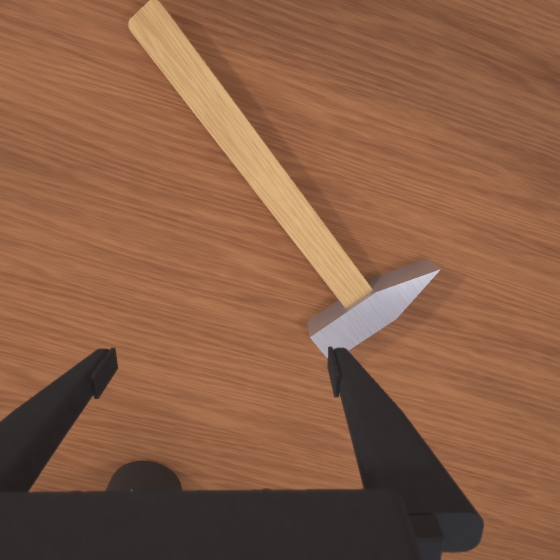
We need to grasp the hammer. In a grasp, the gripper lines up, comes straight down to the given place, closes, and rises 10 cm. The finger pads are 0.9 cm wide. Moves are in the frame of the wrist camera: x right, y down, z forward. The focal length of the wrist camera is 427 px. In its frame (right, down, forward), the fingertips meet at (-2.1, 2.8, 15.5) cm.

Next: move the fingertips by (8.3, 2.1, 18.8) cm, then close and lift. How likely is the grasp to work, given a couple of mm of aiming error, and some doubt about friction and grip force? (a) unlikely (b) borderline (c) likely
a

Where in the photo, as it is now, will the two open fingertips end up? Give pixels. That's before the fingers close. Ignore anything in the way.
(310, 341) and (405, 341)

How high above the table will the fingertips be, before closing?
0.6 cm
